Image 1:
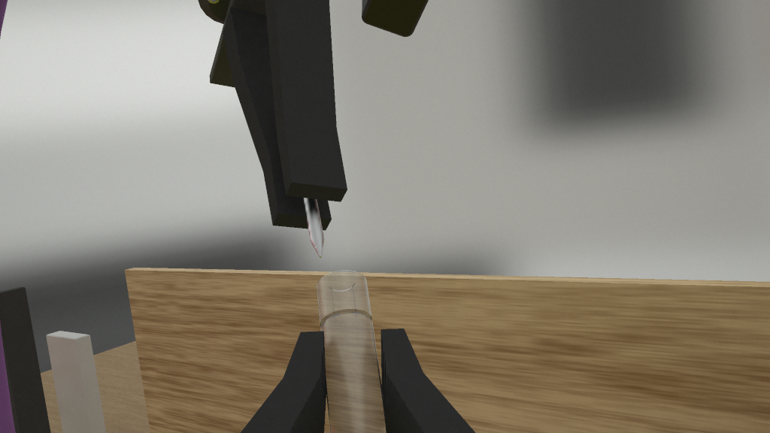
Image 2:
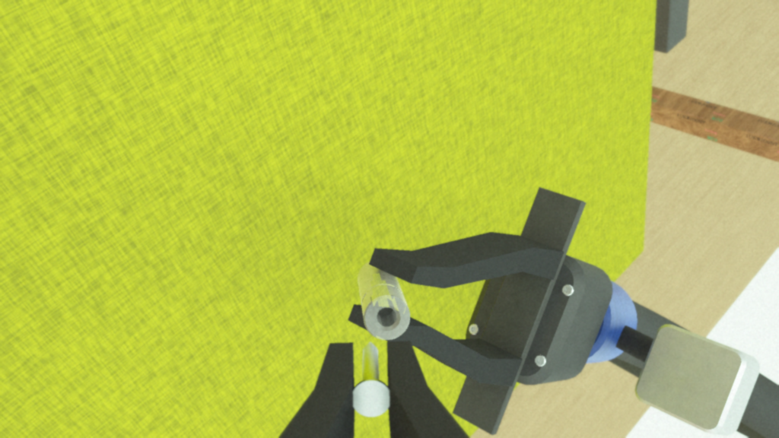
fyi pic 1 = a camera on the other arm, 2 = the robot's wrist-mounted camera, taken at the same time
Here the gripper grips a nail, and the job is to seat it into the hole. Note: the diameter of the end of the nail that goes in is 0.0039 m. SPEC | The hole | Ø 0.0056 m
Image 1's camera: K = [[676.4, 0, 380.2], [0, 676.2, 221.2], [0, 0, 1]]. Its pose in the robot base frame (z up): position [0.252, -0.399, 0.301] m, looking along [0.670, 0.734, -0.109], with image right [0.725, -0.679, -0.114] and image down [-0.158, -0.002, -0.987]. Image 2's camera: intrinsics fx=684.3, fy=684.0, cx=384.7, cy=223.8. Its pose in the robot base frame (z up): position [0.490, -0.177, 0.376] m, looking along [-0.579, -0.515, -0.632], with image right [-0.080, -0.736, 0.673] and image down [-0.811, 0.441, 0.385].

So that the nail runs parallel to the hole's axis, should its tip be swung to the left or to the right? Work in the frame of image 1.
Left
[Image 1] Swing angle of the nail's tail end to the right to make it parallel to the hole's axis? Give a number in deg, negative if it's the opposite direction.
3.9
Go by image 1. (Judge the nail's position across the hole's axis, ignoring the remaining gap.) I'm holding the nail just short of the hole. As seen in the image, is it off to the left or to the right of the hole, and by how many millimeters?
To the left, 4.8 mm
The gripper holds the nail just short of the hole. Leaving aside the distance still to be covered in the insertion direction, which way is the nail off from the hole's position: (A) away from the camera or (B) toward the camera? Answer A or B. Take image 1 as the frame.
A
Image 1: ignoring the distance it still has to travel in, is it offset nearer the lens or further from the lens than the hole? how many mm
further from the lens, 3.8 mm
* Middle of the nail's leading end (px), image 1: (320, 257)
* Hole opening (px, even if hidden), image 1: (341, 282)
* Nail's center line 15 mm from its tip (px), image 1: (312, 214)
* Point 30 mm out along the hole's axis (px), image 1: (331, 193)
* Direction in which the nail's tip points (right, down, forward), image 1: [0.20, 0.77, -0.60]
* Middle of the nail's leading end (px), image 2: (370, 342)
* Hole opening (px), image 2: (387, 318)
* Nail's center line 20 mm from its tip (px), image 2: (370, 376)
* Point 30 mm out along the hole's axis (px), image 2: (397, 357)
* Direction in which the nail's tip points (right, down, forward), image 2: [-0.03, -0.23, 0.97]
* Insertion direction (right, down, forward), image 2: [-0.08, -0.17, 0.98]
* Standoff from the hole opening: 11.2 mm
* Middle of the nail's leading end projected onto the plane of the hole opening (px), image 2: (367, 329)
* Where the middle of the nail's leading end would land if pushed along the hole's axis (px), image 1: (323, 292)
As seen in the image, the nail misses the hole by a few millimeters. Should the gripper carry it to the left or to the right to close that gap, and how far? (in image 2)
To the right, 5.8 mm
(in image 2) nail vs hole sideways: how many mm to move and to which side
5.8 mm, right
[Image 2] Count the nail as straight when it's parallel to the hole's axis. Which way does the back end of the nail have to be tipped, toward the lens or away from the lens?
Toward the lens
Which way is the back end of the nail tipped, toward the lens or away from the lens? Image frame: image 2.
Away from the lens
